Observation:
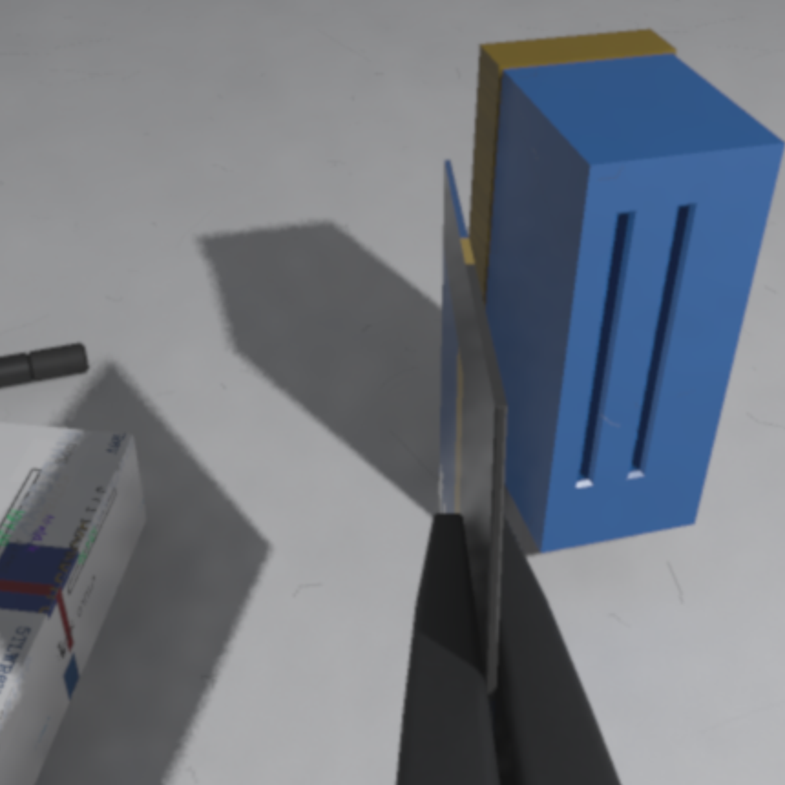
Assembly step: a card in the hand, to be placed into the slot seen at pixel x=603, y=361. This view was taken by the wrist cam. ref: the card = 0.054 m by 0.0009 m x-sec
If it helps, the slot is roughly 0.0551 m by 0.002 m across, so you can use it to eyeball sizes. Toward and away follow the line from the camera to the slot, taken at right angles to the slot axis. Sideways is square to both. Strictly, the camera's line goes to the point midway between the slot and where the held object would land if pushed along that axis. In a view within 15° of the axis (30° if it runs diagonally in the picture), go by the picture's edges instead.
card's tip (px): (444, 340)
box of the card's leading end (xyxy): [439, 169, 450, 493]
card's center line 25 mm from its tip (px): (452, 408)
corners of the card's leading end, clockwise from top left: (443, 169), (450, 169), (444, 493), (439, 493)
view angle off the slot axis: 44°
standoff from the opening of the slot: 8.0 mm
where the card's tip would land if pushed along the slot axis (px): (429, 312)
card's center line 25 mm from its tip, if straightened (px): (500, 445)
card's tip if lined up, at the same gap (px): (623, 389)

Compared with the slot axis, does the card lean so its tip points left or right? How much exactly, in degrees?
6° right

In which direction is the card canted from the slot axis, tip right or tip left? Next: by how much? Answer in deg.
6° right

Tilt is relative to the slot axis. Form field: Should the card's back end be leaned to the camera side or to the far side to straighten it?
The back end should be leaned 20° to the far side.

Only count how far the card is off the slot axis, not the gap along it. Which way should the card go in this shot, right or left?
It should go right.

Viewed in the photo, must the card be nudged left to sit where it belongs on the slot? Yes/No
No

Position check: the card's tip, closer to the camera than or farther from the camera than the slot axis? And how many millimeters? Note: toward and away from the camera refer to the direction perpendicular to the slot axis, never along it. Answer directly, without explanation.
28.4 mm closer

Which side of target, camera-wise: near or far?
Near.
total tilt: 21°
